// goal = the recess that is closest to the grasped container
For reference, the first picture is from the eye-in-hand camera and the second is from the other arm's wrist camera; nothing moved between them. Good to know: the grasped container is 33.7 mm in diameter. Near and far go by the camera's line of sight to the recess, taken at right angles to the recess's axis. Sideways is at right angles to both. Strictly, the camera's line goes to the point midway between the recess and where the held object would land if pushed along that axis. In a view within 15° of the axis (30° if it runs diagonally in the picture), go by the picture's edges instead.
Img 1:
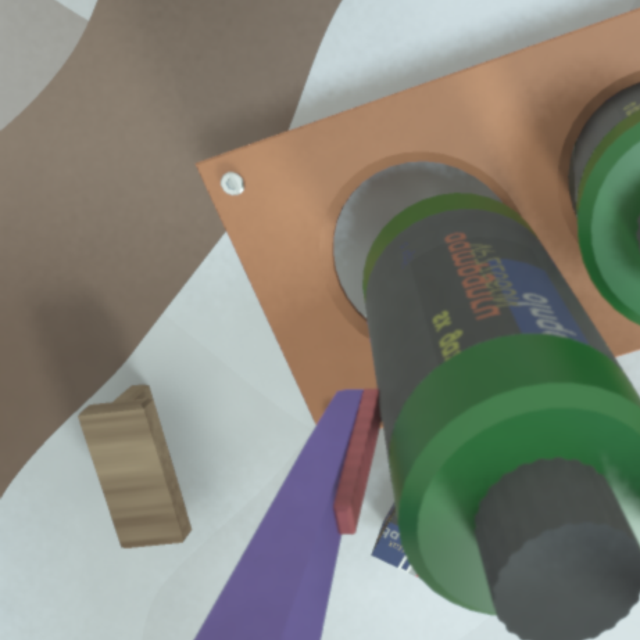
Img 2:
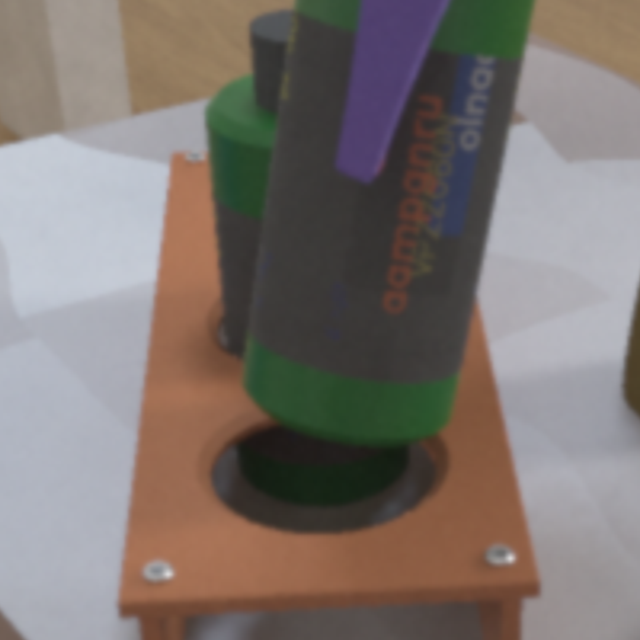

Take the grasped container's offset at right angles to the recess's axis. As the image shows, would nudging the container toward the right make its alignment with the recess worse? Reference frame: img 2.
Yes
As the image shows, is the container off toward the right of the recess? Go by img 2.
Yes
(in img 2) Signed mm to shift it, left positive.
3.8 mm
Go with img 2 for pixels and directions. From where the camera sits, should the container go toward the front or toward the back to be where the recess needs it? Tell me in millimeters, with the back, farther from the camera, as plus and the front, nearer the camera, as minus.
-5.3 mm
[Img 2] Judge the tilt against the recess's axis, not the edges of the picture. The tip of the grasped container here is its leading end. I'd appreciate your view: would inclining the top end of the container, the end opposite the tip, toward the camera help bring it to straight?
Yes
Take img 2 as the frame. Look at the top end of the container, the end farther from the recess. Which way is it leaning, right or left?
Right
